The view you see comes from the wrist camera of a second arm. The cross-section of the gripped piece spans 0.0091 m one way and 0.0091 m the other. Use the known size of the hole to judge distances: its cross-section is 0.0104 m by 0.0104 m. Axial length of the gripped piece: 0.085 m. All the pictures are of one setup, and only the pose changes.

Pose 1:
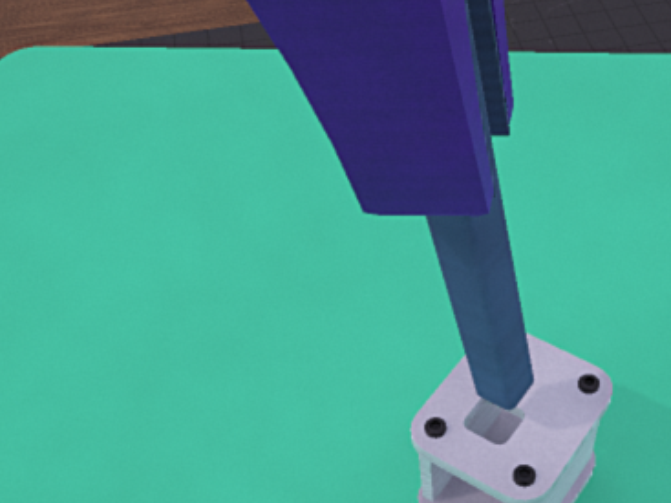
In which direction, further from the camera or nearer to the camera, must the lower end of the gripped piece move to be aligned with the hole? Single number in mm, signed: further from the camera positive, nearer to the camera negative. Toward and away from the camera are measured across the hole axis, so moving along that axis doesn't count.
-1
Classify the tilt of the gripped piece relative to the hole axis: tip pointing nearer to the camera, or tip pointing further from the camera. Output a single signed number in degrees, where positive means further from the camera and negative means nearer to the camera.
3
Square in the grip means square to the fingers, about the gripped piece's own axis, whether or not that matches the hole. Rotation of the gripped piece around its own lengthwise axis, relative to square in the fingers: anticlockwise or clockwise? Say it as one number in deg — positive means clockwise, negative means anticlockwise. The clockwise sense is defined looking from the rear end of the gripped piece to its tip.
24
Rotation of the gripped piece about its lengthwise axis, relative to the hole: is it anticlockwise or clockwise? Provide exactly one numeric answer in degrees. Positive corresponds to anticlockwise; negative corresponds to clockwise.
-2
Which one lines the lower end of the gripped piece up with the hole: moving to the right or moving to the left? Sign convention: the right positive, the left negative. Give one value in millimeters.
-2
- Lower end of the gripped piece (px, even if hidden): [505, 387]
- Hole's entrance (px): [494, 419]

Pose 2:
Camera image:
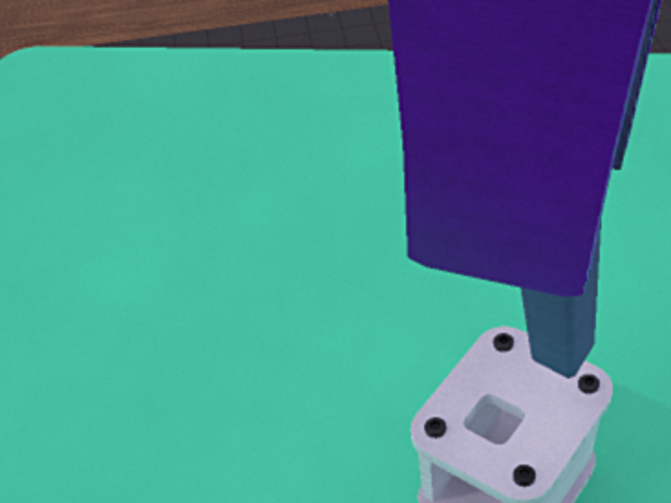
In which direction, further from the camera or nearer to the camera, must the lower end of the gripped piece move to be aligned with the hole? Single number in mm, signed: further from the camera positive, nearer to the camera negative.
1
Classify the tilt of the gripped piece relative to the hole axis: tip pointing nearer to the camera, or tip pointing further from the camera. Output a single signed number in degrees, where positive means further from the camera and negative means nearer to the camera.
19
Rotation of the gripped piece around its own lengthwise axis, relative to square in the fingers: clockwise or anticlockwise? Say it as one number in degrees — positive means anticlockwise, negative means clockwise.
-18
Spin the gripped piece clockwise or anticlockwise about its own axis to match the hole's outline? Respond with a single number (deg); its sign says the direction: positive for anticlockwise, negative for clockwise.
0
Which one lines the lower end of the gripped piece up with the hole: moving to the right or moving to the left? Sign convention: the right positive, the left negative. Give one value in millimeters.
-12
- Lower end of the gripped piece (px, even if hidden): [562, 349]
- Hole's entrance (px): [494, 419]
